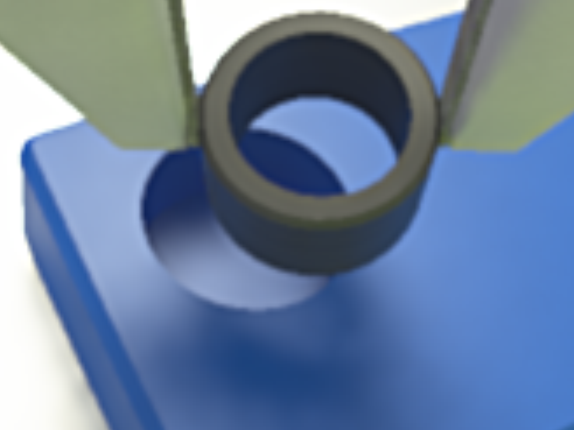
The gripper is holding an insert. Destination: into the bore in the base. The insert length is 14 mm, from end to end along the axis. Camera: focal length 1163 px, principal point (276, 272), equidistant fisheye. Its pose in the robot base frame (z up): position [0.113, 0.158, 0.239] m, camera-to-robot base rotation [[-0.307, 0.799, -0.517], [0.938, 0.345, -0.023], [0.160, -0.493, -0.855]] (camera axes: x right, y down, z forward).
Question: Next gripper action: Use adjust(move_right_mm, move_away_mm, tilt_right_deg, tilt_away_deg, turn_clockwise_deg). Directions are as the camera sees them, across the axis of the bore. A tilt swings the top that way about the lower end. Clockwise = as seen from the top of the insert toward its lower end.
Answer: adjust(-5.6, 1.0, 6, 14, 0)
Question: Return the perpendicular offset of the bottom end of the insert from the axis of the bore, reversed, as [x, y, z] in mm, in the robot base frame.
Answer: [-0.6, -5.7, 0.0]
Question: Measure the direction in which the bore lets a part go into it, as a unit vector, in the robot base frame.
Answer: [0.00, 0.00, -1.00]
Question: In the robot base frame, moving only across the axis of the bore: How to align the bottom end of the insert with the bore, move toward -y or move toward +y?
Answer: -y
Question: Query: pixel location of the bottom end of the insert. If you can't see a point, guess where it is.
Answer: (315, 172)
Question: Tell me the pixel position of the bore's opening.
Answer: (248, 213)
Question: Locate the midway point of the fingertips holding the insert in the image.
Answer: (318, 128)
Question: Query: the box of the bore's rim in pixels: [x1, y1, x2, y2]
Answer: [140, 126, 353, 308]
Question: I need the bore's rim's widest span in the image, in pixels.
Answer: 216 px
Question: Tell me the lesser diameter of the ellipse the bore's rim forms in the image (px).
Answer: 179 px
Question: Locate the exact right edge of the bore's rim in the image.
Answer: (352, 243)
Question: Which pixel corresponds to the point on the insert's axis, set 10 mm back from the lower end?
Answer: (318, 131)
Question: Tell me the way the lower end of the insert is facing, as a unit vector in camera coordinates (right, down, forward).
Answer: [0.00, 0.31, 0.95]
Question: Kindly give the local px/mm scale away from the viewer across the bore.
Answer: 7.5
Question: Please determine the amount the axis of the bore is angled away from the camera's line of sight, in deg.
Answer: 33.6 degrees
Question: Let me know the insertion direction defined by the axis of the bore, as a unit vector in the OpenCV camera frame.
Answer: [-0.16, 0.49, 0.86]
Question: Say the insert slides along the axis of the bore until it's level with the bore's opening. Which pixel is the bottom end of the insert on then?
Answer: (294, 234)
